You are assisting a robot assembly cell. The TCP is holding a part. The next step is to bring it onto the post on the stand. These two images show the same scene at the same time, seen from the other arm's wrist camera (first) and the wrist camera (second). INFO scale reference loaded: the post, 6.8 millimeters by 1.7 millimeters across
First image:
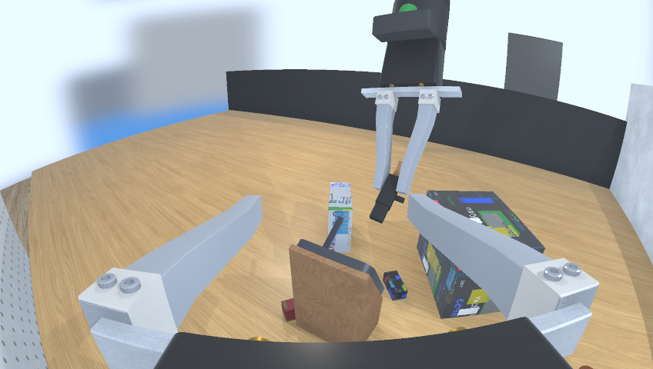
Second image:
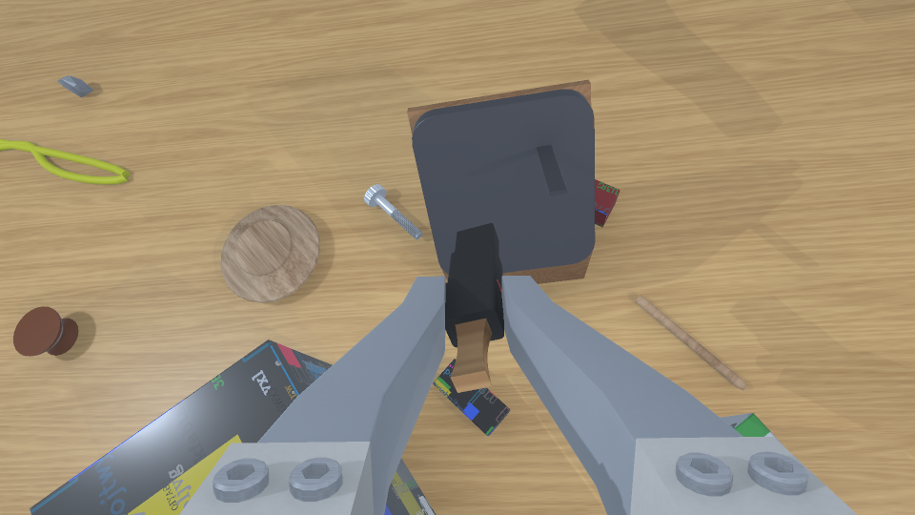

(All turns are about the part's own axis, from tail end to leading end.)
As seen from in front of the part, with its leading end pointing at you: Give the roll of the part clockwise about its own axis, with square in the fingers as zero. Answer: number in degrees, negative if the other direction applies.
18

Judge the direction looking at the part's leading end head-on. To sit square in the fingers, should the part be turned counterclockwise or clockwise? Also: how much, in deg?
counterclockwise, 18°
